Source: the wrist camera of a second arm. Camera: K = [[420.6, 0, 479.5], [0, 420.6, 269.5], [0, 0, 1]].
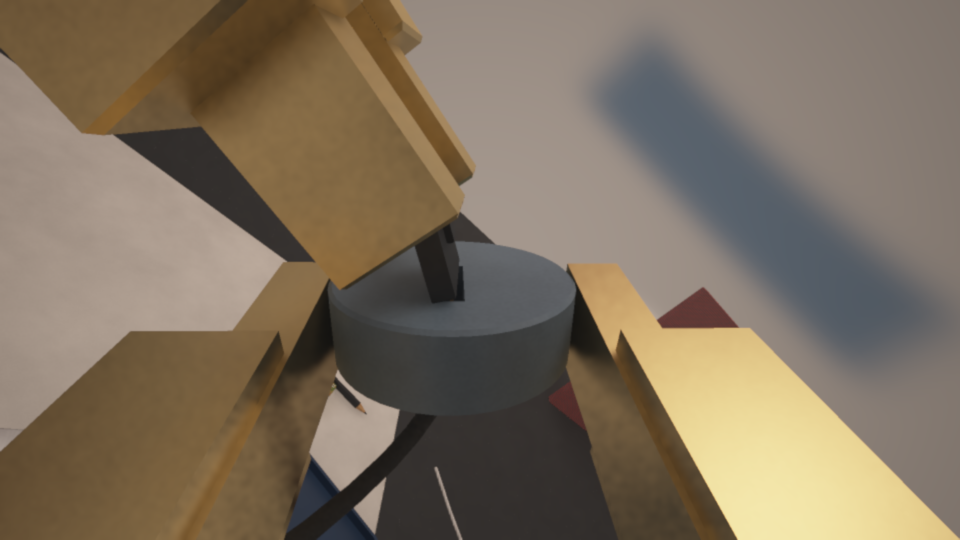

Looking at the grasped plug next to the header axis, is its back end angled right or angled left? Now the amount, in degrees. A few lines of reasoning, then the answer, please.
Leading end at (447, 280)
10 mm back along its center line: (434, 233)
If it were straight, that would be at (447, 231)
The difference has a component of 12.8 px left
At about 5.24 px/mm, that's 12.8 / 5.24 = 2.4 mm
Its back end leans asin(2.4 / 10) = 14° that way, so its leading end points right
Answer: Left, 14°
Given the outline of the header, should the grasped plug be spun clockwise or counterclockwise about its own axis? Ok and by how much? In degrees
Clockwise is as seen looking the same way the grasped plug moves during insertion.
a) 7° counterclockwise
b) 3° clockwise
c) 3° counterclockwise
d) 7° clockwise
c
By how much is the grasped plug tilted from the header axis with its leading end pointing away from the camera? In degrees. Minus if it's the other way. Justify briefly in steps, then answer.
If it were straight, the grasped plug would be seen about 68° from end-on
It's seen about 67° from end-on
Its back end leans 68 - 67 = 1° toward the camera, so its leading end points away from the camera
Answer: 1
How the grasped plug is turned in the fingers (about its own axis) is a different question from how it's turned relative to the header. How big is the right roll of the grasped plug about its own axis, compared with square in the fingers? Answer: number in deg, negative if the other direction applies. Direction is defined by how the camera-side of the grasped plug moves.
3
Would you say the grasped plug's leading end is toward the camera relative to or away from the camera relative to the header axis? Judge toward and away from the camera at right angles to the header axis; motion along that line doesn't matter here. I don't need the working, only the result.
Toward
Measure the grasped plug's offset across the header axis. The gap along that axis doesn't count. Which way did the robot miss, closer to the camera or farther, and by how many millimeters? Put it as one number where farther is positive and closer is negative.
-1.7 mm
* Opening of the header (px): (451, 281)
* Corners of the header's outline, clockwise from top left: (441, 265), (462, 265), (464, 301), (438, 301)
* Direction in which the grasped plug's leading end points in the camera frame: [0.22, 0.90, 0.39]
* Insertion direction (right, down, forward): [-0.02, 0.94, 0.35]
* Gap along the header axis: 1.0 mm
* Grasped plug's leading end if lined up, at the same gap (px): (451, 277)
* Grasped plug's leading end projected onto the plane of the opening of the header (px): (447, 284)
